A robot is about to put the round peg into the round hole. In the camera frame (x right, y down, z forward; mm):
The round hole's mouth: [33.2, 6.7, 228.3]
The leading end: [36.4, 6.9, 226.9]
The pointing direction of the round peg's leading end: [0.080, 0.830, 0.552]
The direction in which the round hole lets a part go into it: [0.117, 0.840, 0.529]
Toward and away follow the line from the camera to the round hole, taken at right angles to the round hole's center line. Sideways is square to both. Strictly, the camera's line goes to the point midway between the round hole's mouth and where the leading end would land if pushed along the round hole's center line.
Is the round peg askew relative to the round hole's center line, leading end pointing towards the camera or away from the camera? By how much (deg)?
Away, 1 deg
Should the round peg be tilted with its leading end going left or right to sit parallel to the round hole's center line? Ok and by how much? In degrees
Right, 2 deg
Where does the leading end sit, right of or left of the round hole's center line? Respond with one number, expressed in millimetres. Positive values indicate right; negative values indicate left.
3.3
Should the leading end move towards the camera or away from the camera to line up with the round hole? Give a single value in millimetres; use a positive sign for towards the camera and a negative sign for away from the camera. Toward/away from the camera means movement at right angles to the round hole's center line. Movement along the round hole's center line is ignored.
-1.0
